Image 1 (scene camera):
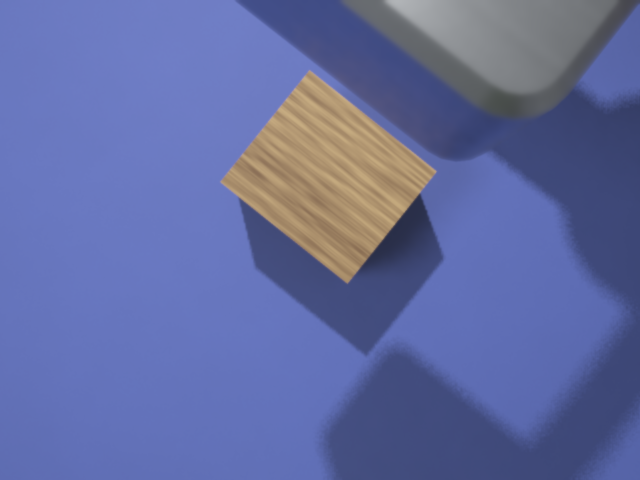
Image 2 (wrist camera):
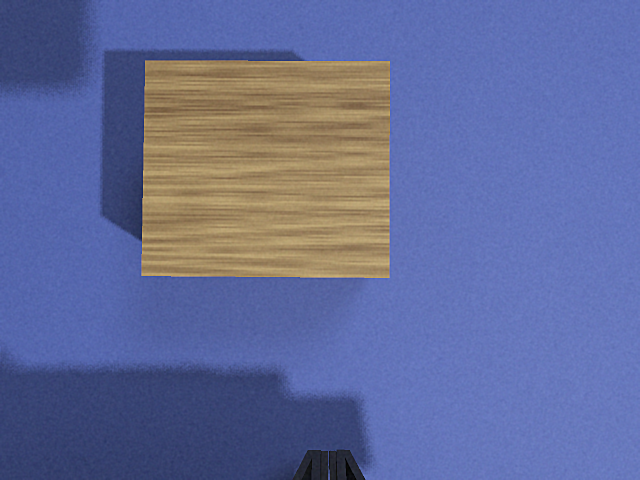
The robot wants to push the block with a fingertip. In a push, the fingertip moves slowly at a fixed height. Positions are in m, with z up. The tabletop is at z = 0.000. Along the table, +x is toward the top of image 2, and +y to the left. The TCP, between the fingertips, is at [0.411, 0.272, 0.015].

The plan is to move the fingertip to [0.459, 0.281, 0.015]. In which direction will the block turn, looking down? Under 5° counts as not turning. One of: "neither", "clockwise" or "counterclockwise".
neither

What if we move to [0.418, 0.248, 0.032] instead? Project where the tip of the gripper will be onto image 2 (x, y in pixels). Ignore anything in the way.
[460, 453]
